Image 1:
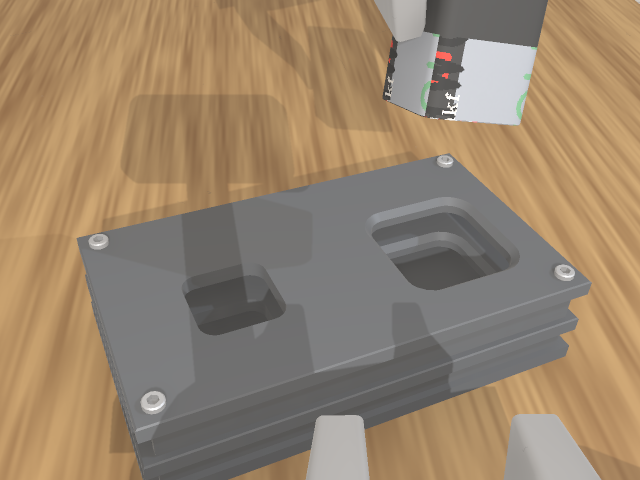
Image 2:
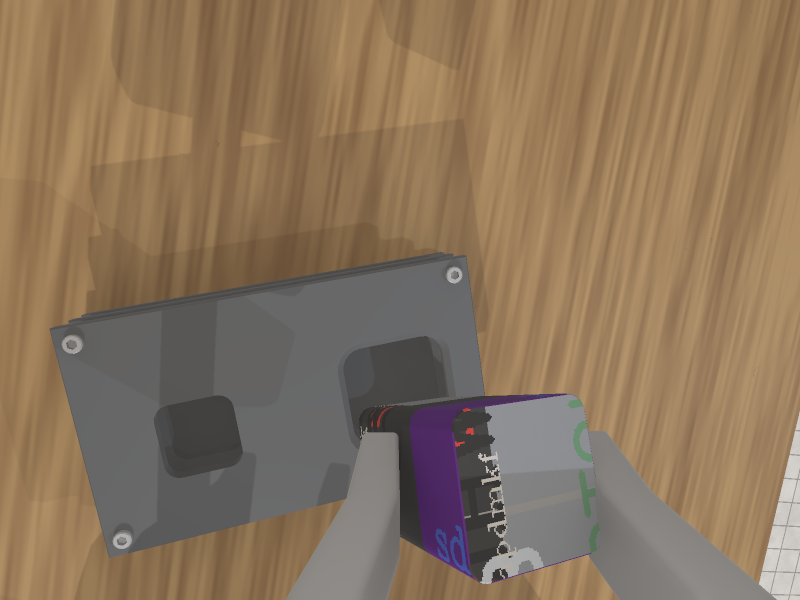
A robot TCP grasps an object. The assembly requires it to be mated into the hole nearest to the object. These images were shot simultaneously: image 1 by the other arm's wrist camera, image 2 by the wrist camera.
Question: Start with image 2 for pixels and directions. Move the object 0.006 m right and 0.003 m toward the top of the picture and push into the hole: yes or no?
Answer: No. Tilt the object's rear end 11 degrees left and 17 degrees toward the bottom of the picture, pivoting on its tip. Twist it 7 degrees counterclockwise, as seen from its rear end. Then make that move, and push it straight in.
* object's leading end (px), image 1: [448, 111]
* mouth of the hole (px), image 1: [440, 239]
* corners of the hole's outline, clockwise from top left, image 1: [363, 220], [457, 196], [522, 260], [420, 290]
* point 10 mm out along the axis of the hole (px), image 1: [445, 212]
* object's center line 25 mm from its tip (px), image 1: [468, 8]
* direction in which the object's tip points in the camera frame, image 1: [-0.13, 0.94, 0.32]
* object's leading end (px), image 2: [414, 457]
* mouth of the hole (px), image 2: [399, 392]
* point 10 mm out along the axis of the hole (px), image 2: [406, 402]
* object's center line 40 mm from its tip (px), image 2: [502, 476]
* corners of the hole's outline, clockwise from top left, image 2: [340, 353], [441, 333], [455, 429], [358, 452]
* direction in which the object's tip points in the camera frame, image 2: [-0.38, 0.18, 0.91]
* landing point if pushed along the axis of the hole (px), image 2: [382, 402]
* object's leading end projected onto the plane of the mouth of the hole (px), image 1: [426, 248]
